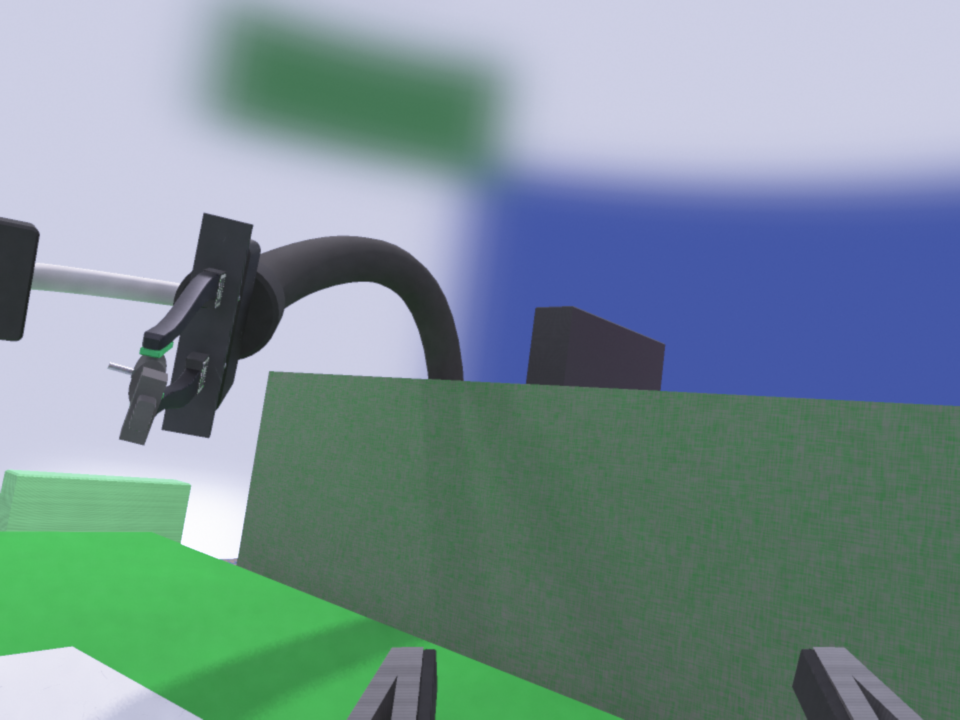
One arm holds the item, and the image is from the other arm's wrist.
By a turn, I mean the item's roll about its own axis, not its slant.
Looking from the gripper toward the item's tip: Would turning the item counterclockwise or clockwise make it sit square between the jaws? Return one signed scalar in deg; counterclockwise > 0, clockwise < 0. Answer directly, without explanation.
-8
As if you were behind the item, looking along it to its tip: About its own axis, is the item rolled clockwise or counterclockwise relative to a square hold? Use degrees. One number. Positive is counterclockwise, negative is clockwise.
+8
